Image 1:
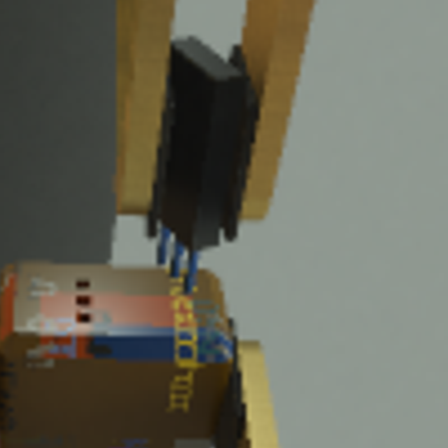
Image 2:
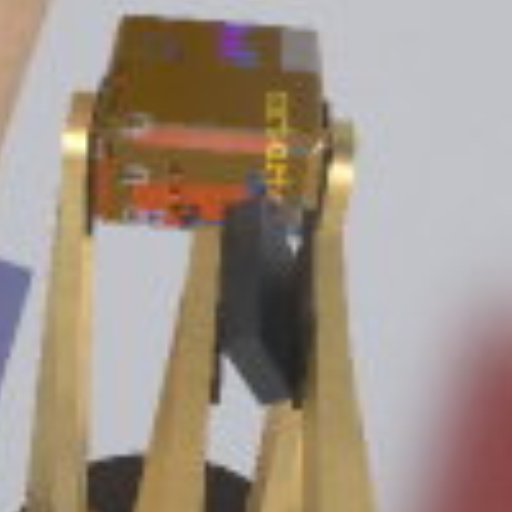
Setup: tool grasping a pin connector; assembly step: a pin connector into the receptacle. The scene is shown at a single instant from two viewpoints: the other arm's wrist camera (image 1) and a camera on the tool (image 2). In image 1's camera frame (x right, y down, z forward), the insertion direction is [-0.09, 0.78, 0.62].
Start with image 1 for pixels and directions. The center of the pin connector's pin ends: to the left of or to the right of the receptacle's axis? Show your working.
Tip at [173, 277], receptacle at [83, 300]
Gap along the axis ≈ 1.8 mm
Pushed straight in, it lands at [172, 287]
Its miss has a component of 87.1 px right
Scale that way ≈ 7.18 px/mm
Offset = 87.1 / 7.18 = 12.1 mm
So: Right

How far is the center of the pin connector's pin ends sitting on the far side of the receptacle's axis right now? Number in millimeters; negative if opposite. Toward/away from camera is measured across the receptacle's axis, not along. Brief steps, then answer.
Image 1: tip at [173, 277], receptacle at [83, 300]
Image 2: tip at [264, 187], receptacle at [174, 191]
Let g be the gap along the axis, d the offset away from image 1's camera, and s the offset to the right in image 1
s ≈ 12.1 mm
In image 1 it looks 4.3 mm out along the axis: 0.76 g + 0.65 d - 0.04 s = 4.3
In image 2 it looks -2.2 mm out along the axis: 0.64 g - 0.76 d + 0.04 s = -2.2
Solving: g = 1.9 mm, d = 5.1 mm
So: 5.1
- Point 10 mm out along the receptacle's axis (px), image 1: [87, 243]
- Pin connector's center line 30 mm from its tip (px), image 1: [200, 88]
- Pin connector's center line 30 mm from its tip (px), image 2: [260, 347]
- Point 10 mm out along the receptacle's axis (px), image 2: [168, 239]
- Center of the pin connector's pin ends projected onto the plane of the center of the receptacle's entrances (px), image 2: [265, 178]
